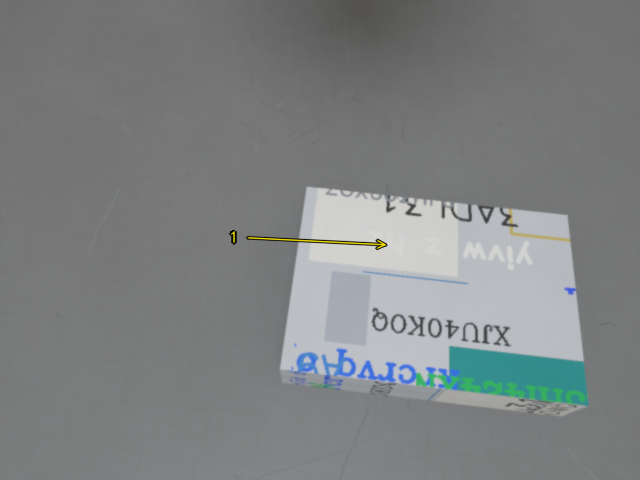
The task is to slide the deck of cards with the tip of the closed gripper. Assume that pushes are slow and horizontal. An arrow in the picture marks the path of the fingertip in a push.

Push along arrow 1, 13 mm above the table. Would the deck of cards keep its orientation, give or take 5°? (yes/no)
no

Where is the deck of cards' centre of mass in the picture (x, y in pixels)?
(428, 296)
